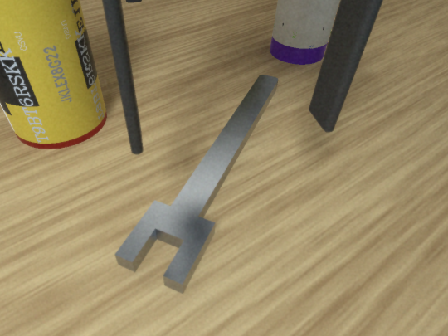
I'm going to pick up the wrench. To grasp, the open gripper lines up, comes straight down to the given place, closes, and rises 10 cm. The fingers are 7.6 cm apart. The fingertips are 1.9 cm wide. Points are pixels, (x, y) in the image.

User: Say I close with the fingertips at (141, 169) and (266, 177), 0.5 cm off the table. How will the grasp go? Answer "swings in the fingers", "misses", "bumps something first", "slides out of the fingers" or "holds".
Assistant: holds
